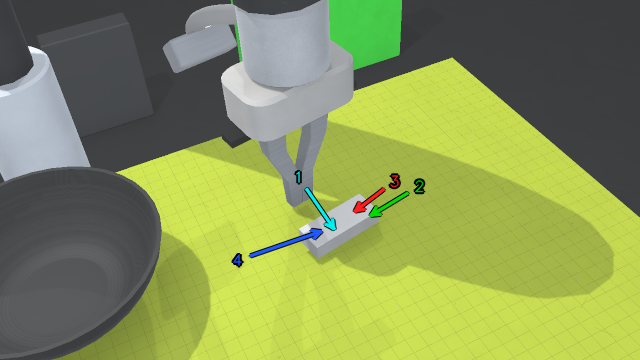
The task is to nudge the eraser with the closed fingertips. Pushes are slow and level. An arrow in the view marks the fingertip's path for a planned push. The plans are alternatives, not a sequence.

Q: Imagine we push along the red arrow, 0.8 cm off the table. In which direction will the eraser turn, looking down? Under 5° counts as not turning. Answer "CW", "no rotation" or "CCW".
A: no rotation

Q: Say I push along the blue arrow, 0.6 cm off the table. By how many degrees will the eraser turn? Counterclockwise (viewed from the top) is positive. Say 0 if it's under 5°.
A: 0
